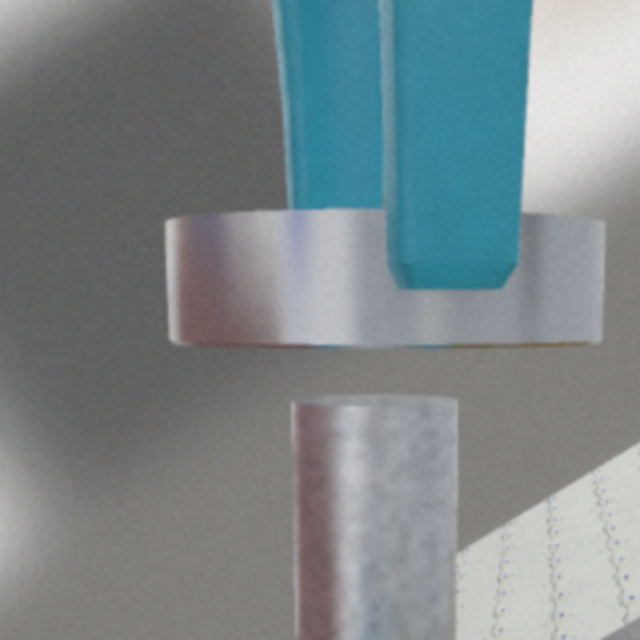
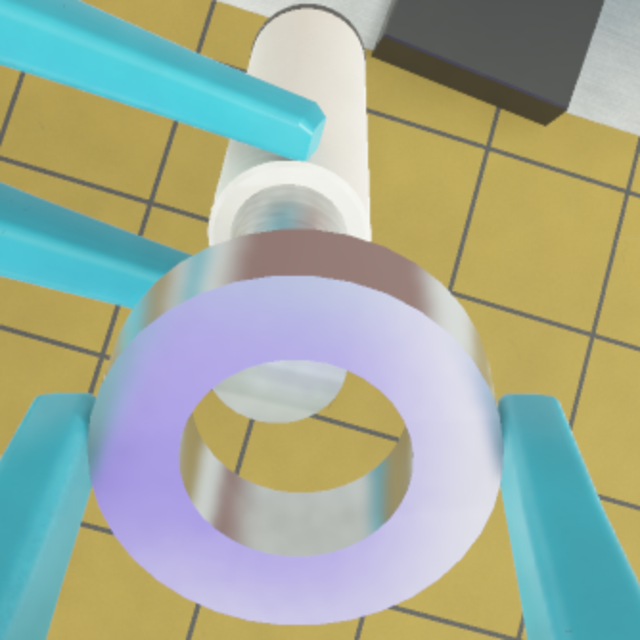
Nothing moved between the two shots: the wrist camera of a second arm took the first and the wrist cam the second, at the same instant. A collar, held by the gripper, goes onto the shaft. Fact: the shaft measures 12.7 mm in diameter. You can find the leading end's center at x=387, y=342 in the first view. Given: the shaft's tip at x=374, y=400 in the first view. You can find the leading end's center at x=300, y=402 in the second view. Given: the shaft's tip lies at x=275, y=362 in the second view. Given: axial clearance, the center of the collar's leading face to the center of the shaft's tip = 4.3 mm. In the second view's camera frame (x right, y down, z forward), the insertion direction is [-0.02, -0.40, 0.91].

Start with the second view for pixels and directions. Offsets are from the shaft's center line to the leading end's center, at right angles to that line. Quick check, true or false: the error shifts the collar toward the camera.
False
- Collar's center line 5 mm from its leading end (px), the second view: x=298, y=435
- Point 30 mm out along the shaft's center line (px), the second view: x=251, y=588
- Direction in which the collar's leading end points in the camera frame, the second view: [-0.02, -0.40, 0.91]
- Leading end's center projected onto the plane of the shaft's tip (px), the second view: x=302, y=377
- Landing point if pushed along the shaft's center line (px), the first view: x=387, y=397
